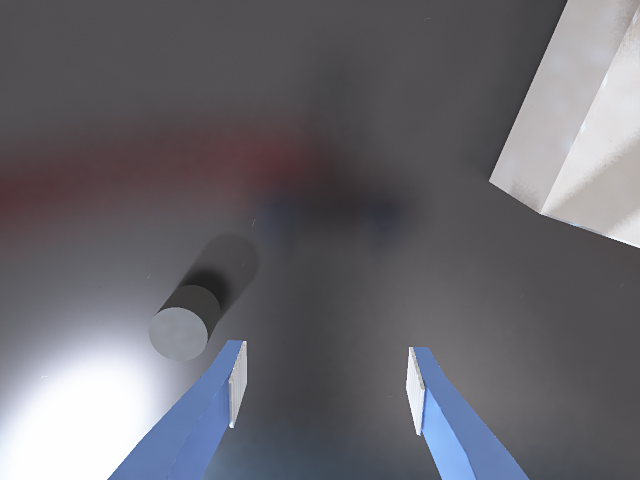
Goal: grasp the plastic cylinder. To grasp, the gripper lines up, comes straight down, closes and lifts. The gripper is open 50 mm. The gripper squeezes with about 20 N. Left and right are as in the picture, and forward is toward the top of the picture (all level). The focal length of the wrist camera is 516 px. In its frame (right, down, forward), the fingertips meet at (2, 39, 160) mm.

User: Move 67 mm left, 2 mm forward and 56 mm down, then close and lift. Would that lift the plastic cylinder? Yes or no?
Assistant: No

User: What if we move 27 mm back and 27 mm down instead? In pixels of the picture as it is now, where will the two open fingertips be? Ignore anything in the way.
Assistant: (261, 388) and (394, 393)

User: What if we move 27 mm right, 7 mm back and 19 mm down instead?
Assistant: (335, 351) and (478, 357)
